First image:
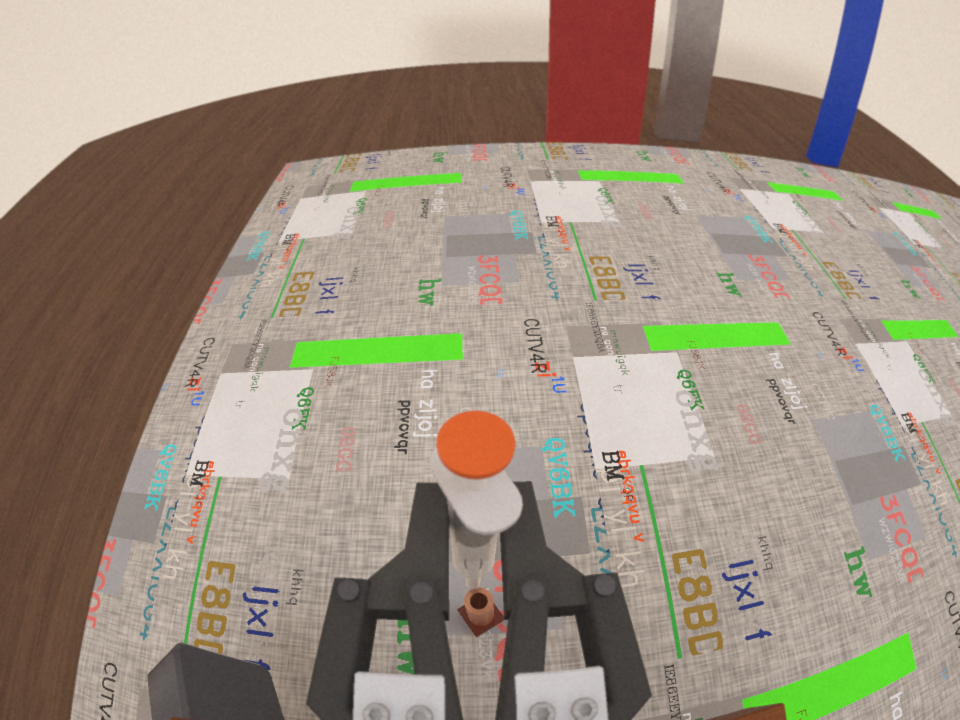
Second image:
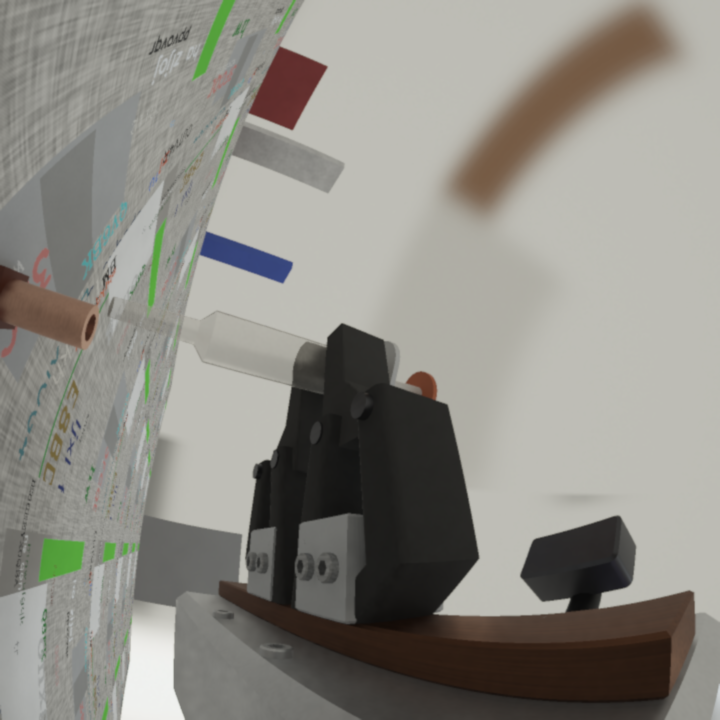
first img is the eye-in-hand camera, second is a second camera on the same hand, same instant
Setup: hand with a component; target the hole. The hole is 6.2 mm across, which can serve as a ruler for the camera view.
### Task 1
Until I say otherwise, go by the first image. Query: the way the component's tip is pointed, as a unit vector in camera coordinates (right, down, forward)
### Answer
[-0.02, 0.70, 0.71]
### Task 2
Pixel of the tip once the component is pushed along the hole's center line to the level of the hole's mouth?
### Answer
(473, 585)
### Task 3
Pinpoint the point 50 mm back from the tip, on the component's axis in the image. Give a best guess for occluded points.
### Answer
(474, 523)
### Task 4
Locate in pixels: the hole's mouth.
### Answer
(478, 601)
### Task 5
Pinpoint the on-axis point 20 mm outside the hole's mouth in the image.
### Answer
(476, 586)
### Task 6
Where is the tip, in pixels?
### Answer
(472, 583)
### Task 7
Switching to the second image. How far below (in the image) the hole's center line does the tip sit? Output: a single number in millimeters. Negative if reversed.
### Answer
-5.7
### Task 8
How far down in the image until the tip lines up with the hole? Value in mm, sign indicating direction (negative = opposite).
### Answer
5.7
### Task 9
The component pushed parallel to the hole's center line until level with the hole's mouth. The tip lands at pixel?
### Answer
(99, 302)
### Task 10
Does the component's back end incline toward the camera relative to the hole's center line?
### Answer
No
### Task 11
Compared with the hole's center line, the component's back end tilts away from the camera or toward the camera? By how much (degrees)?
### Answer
Away, 4°
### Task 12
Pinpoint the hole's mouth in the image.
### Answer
(90, 327)
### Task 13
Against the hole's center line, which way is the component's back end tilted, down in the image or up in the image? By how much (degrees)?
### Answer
Up, 1°
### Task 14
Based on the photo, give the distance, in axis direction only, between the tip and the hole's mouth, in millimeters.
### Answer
3.0 mm
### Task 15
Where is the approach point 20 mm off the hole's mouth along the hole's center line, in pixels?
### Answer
(172, 353)
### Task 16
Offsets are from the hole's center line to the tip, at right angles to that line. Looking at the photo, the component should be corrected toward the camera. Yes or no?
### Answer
Yes
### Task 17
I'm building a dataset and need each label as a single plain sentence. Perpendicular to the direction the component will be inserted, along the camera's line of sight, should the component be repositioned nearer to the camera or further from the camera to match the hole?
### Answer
It should be repositioned nearer to the camera.
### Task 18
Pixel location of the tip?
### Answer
(111, 306)
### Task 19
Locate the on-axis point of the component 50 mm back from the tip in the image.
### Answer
(309, 365)
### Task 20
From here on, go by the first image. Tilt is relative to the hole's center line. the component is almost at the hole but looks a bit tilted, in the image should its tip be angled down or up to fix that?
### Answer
its tip should be angled up.
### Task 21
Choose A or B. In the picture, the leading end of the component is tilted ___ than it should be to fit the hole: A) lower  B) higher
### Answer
A
